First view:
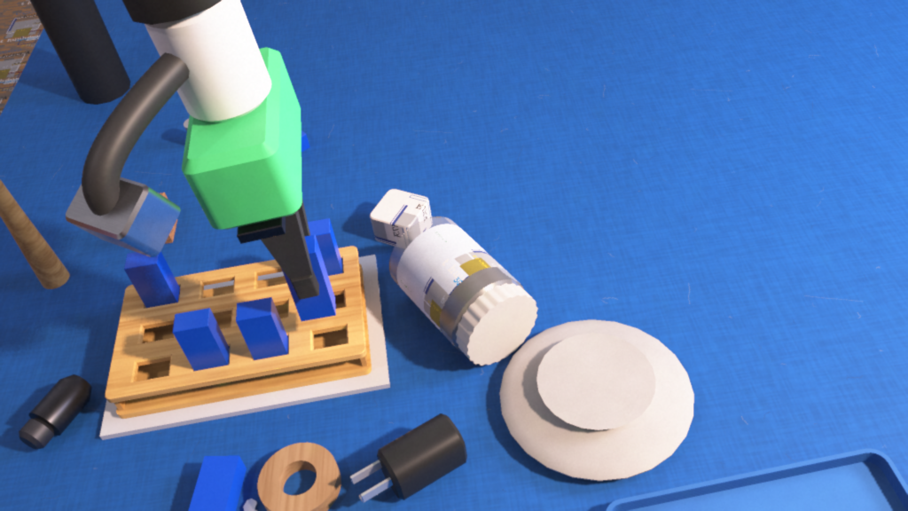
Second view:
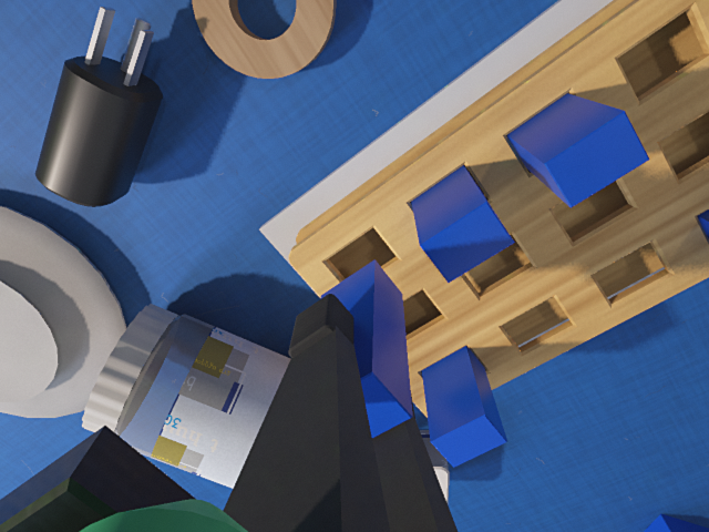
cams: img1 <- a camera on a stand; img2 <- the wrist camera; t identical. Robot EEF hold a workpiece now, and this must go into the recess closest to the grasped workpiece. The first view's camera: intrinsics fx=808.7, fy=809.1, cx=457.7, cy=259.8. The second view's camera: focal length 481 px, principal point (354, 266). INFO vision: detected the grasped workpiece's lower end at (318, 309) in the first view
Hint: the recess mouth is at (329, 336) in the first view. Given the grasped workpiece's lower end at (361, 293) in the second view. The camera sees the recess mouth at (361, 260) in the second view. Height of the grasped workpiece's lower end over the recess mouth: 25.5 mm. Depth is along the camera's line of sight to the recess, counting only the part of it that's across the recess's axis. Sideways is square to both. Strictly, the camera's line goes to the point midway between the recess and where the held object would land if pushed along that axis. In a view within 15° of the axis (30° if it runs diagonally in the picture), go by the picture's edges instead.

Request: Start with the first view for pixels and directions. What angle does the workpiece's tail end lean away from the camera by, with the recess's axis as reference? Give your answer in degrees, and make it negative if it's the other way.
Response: 0
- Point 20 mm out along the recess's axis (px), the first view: (322, 315)
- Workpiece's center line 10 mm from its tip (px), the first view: (314, 298)
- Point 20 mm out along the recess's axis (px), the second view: (359, 287)
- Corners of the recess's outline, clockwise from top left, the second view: (325, 261), (373, 228), (398, 260), (350, 291)
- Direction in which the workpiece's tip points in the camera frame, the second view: [0.05, -0.43, 0.90]
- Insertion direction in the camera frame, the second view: [0.05, -0.43, 0.90]
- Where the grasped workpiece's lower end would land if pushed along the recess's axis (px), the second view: (364, 259)
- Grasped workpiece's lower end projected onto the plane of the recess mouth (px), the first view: (327, 336)
